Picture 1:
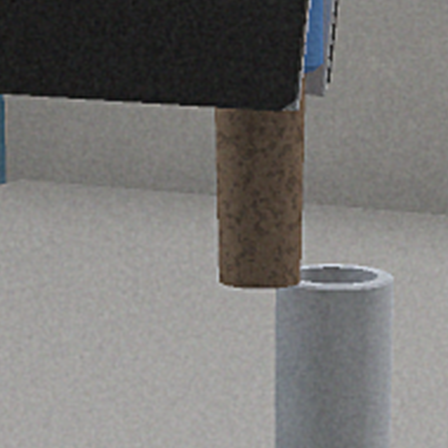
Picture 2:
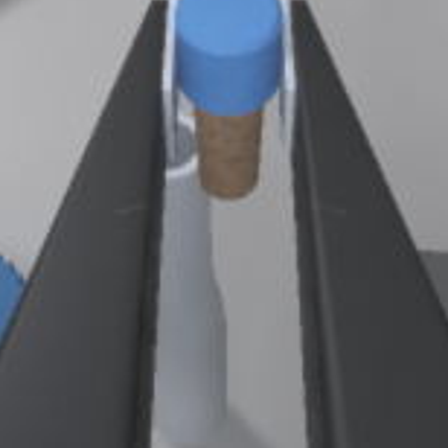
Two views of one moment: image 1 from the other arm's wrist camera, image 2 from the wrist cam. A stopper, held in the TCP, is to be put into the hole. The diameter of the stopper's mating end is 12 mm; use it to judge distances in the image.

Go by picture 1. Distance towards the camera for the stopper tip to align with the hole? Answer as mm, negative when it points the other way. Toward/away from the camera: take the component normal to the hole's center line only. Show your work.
Picture 1: lower end at [260, 280], hole at [334, 275]
Picture 2: lower end at [228, 175], hole at [165, 144]
Let g be the gap along the axis, d the offset away from picture 1's camera, and s the offset to the right in picture 1
s ≈ -10.5 mm
In picture 1 it looks -0.9 mm out along the axis: 0.98 g + 0.2 d = -0.9
In picture 2 it looks 11.2 mm across the axis (right is positive): -1.0 d - 0.09 s = 11.2
Solving: g = 1.2 mm, d = -10.3 mm
Answer: -10.3
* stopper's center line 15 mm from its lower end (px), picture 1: [260, 172]
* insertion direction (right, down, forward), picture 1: [-0.04, 0.97, 0.23]
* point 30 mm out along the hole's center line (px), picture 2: [157, 42]
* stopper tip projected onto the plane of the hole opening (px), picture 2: [228, 179]
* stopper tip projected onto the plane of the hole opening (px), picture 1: [260, 289]
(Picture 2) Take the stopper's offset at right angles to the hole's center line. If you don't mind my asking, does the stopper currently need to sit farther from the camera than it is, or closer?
farther
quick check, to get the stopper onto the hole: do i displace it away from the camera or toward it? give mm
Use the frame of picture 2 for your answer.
away from the camera, 8.9 mm
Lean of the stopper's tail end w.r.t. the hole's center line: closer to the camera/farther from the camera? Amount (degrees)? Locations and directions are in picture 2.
0°
